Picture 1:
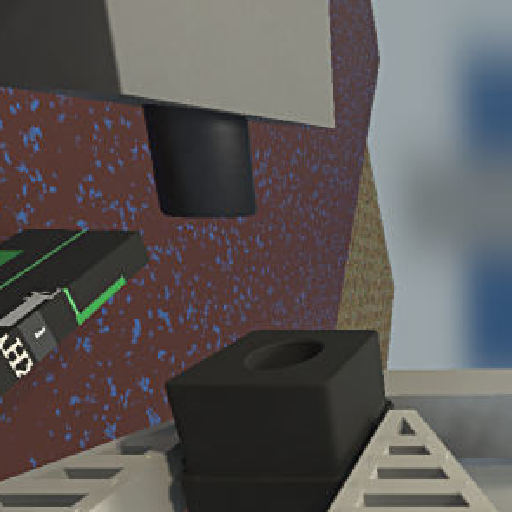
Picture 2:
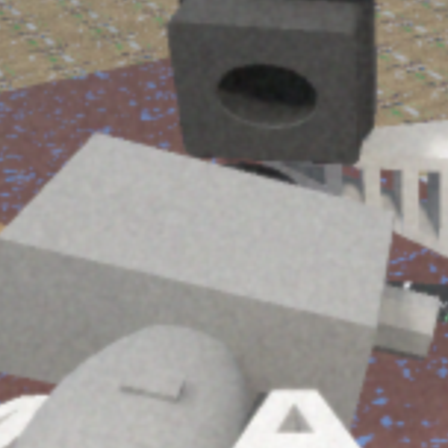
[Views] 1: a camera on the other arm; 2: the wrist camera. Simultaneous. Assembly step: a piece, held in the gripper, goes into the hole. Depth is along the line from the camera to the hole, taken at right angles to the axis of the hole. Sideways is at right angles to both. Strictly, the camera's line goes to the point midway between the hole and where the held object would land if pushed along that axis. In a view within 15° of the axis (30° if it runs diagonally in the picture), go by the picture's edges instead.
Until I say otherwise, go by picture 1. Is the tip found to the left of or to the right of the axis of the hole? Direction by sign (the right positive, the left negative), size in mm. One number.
-6.6
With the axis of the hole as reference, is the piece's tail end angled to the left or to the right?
Right
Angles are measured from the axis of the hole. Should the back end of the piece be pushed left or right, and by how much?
Left, 4°
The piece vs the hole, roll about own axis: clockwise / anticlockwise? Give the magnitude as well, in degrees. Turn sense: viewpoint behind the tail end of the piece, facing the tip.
14° clockwise
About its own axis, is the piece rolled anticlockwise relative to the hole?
No
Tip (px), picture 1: [211, 214]
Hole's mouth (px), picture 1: [285, 353]
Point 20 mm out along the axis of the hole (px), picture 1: [262, 227]
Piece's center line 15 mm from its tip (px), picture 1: [196, 100]
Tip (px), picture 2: [258, 191]
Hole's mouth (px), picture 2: [267, 96]
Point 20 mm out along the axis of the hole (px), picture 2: [246, 147]
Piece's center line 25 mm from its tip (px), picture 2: [224, 264]
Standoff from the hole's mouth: 22.1 mm
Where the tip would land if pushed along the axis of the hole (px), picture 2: [279, 133]
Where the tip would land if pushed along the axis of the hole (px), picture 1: [241, 355]
